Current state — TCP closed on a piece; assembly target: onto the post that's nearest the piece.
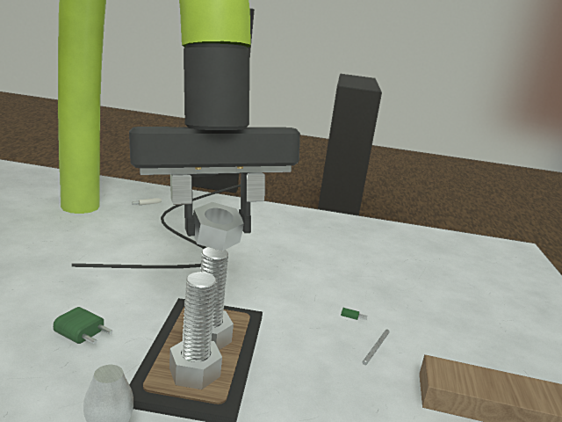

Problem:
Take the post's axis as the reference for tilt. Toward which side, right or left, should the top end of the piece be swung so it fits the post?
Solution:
left

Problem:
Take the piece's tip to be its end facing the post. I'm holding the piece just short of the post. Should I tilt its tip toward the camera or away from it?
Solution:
Toward the camera.
